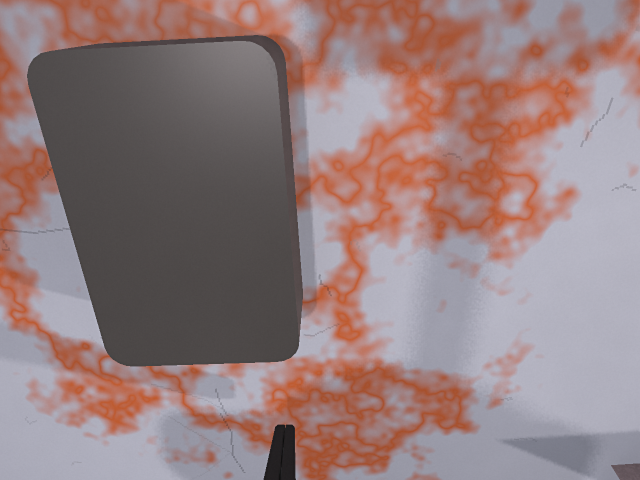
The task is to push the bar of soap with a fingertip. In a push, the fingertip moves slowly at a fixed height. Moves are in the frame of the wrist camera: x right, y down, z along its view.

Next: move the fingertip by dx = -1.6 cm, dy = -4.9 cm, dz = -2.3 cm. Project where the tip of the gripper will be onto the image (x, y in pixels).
(221, 284)

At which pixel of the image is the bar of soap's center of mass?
(192, 210)

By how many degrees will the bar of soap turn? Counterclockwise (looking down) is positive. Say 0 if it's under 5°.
0

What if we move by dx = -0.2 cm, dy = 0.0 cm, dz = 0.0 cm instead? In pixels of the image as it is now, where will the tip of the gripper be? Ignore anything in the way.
(280, 433)
